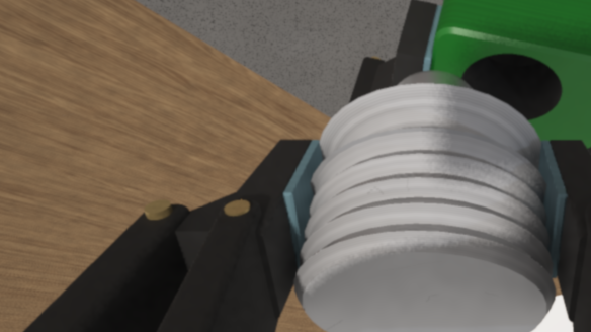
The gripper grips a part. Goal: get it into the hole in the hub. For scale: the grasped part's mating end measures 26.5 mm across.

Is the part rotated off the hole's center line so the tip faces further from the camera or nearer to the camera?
further

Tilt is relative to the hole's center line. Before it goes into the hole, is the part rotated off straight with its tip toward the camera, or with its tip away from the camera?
It's rotated with its tip away from the camera.

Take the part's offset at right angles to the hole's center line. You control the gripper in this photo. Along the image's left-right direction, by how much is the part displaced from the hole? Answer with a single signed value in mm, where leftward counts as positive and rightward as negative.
+21.3 mm

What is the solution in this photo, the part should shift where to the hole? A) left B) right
B

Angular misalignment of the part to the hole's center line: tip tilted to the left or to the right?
left

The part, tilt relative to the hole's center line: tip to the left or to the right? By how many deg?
left, 7.7°
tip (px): [434, 102]
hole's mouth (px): [510, 90]
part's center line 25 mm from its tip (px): [431, 169]
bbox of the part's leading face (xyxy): [393, 70, 475, 130]
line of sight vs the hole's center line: 48.8°

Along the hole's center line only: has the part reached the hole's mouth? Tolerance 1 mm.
no
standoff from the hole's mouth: 10.2 mm
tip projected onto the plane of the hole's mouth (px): [440, 75]
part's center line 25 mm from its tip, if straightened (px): [417, 175]
